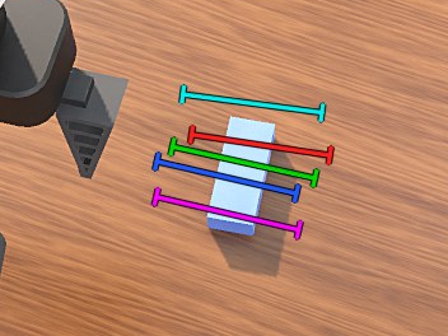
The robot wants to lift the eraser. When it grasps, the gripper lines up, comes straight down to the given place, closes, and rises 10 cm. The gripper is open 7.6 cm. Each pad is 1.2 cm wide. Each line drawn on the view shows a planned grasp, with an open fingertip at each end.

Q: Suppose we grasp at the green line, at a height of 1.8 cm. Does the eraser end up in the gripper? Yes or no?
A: No
